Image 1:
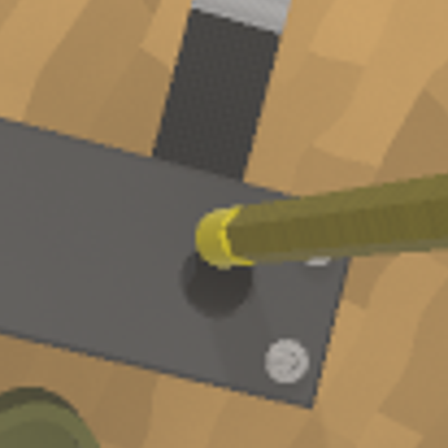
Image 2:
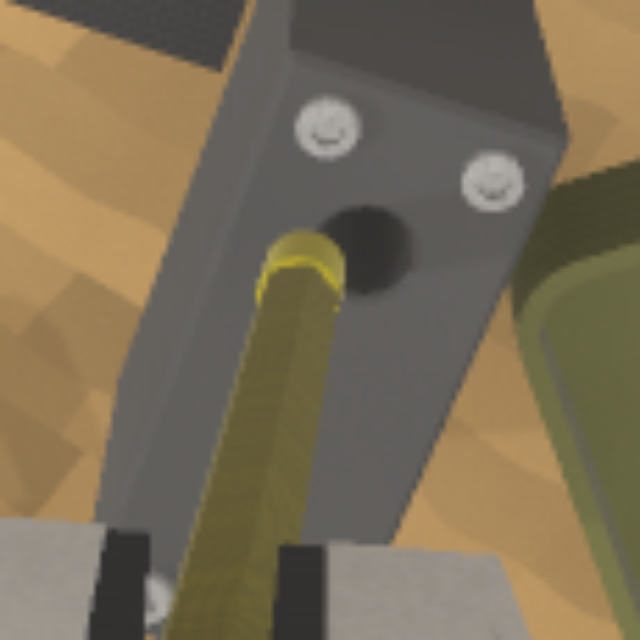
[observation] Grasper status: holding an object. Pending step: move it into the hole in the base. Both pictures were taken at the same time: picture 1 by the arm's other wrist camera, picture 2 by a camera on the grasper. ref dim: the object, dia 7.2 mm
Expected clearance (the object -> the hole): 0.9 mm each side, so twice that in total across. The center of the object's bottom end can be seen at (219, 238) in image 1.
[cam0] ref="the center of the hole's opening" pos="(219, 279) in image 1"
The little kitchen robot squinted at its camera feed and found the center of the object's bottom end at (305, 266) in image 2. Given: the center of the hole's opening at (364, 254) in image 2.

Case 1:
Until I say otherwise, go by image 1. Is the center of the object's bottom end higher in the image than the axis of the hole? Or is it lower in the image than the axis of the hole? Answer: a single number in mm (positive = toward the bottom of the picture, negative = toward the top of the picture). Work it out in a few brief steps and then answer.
Leading end at (219, 238), hole at (219, 279)
Gap along the axis ≈ 2.4 mm
Pushed straight in, it lands at (215, 238)
Its miss has a component of 41.5 px toward the top of the picture
Scale that way ≈ 7.75 px/mm
Offset = 41.5 / 7.75 = 5.4 mm
=> -5.4
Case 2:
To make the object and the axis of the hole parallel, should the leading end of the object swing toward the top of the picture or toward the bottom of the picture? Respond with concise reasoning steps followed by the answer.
Leading end at (219, 238)
50 mm back along its center line: (414, 215)
If it were straight, that would be at (320, 254)
The difference has a component of 38.0 px toward the top of the picture
At about 10.35 px/mm, that's 38.0 / 10.35 = 3.7 mm
Its rear end leans asin(3.7 / 50) = 4° that way, so its leading end points toward the bottom of the picture
=> up
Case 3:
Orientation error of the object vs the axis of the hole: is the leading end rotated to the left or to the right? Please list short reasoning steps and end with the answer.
Leading end at (219, 238)
50 mm back along its center line: (414, 215)
If it were straight, that would be at (320, 254)
The difference has a component of 96.4 px to the right
At about 10.0 px/mm, that's 96.4 / 10.0 = 9.6 mm
Its rear end leans asin(9.6 / 50) = 11° that way, so its leading end points to the left
=> left
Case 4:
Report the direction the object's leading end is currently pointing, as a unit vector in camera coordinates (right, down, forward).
[-0.35, 0.04, 0.94]
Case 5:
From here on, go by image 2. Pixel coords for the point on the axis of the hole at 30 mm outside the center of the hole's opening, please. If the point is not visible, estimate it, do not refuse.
(371, 437)
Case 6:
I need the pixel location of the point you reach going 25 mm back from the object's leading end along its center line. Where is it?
(284, 360)
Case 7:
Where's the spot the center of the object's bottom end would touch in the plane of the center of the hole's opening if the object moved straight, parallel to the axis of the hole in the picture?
(305, 254)
